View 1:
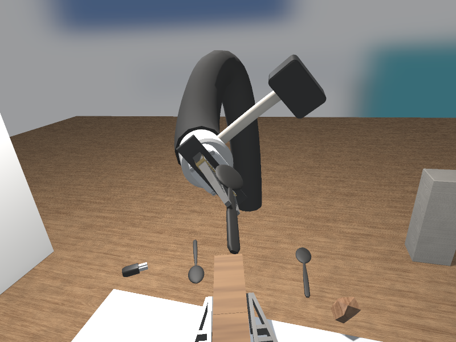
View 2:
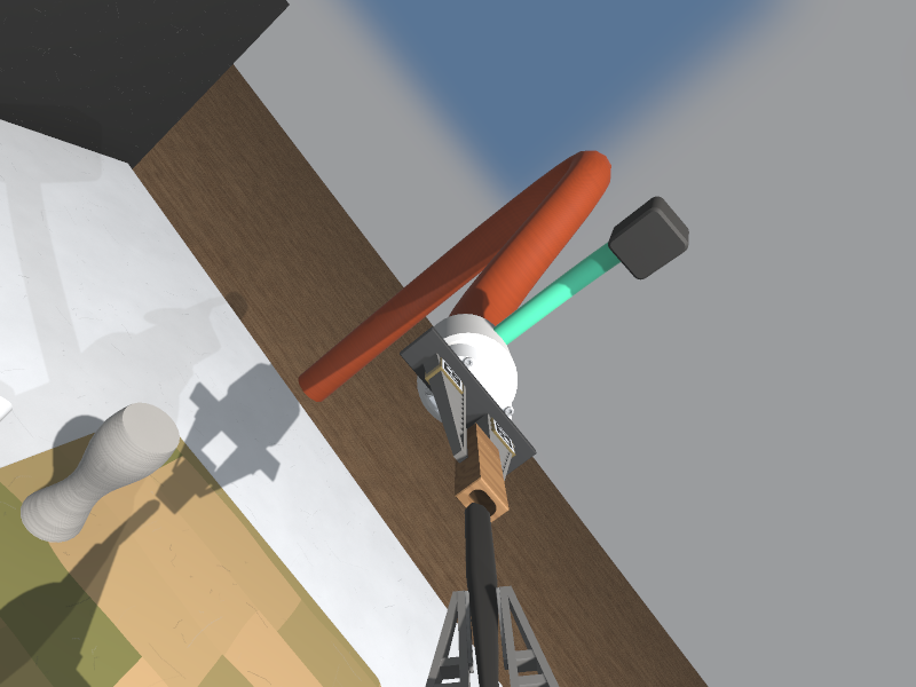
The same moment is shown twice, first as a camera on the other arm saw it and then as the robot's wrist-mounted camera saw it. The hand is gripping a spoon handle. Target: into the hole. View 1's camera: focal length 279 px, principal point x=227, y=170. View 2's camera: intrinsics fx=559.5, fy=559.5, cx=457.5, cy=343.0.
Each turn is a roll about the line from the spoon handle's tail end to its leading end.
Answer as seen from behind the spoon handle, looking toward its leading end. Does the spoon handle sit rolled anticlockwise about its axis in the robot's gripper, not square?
No
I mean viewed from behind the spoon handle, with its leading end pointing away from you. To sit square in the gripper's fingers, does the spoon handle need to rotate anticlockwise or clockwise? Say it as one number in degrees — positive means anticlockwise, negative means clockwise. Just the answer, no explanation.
26.1
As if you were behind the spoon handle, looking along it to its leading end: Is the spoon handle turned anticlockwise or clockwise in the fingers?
Clockwise
